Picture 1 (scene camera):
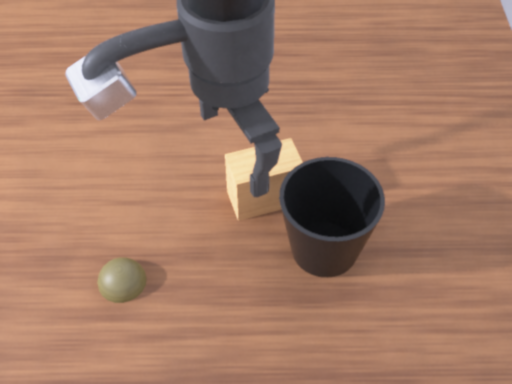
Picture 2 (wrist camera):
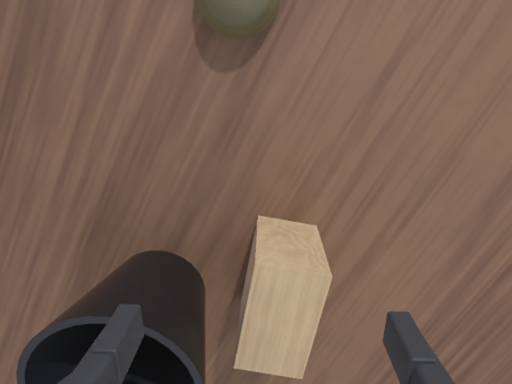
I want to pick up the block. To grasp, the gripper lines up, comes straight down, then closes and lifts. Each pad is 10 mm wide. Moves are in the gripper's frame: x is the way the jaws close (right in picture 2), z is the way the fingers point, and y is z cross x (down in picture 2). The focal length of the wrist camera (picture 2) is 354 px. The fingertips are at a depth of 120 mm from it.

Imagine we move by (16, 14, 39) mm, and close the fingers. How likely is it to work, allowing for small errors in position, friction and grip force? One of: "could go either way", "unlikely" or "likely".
could go either way

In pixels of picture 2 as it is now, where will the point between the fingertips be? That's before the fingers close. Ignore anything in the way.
(298, 289)

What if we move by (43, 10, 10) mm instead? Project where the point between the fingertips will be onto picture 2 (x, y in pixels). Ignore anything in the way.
(377, 329)
